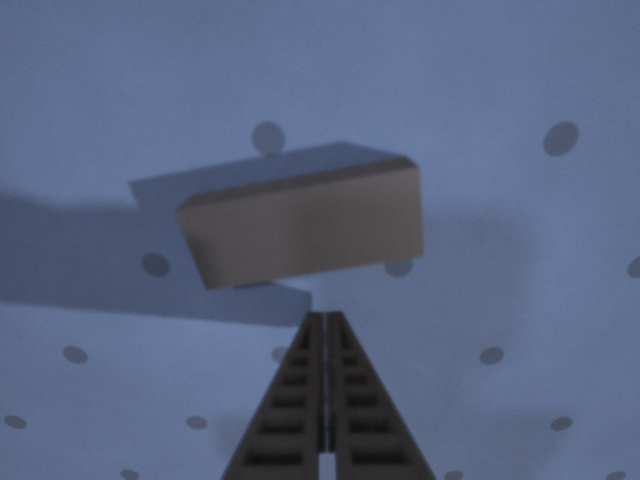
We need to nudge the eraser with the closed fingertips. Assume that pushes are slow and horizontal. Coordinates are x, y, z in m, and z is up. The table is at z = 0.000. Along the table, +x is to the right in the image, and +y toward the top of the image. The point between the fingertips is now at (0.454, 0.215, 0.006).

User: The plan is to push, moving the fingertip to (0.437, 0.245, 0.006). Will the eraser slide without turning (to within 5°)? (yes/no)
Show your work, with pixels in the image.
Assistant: The push goes from (325, 329) to (255, 228).
In the image, it goes mostly up.
The center of mass is at (304, 224).
The push's line passes left of the center of mass.
Pushing up, left of the center of mass, turns it clockwise.
Answer: no
